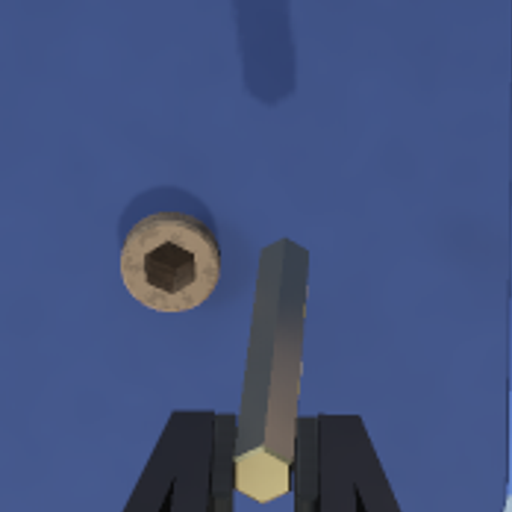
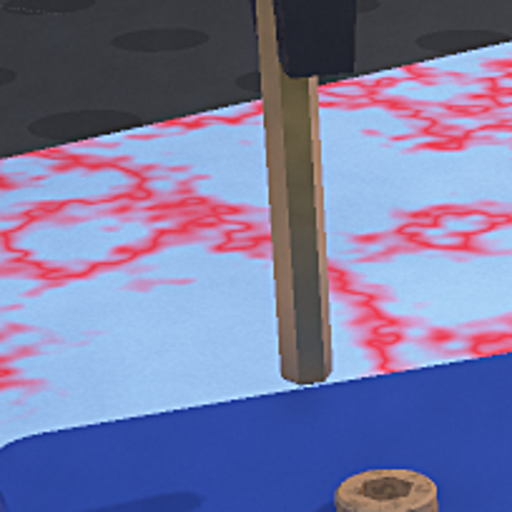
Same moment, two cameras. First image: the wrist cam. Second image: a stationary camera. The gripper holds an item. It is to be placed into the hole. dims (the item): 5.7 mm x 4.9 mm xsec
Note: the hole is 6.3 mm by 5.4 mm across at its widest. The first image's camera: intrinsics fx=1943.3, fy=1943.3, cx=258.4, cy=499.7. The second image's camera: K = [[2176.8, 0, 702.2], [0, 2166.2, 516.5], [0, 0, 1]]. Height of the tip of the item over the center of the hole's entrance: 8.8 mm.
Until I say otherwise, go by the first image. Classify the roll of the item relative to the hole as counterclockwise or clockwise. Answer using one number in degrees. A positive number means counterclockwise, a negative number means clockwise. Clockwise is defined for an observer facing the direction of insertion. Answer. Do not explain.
-4
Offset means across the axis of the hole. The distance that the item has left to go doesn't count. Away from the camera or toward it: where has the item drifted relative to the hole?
Toward it
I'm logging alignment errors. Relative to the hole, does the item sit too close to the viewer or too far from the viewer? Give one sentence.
It sits too close to the viewer.
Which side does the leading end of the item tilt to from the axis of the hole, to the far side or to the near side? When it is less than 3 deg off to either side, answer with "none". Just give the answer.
none
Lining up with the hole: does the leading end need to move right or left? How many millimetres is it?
Left, 11.8 mm
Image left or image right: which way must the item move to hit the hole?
Image left
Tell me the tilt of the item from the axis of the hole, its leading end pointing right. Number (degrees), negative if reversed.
+2
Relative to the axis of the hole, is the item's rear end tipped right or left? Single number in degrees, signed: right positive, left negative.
-2
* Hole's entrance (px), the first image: [169, 268]
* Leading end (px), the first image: [284, 261]
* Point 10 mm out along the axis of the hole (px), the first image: [164, 307]
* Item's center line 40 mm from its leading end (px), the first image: [264, 457]
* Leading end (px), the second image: [307, 376]
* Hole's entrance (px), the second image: [385, 488]
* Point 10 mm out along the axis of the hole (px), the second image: [379, 401]
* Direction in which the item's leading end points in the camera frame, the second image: [-0.03, 0.88, 0.47]
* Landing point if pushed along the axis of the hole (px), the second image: [313, 451]
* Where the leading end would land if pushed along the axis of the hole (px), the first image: [285, 228]
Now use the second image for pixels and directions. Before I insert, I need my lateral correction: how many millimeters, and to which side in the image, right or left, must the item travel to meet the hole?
7.3 mm, right
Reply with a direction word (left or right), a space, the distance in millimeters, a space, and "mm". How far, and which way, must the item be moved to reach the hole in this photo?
right 7.3 mm
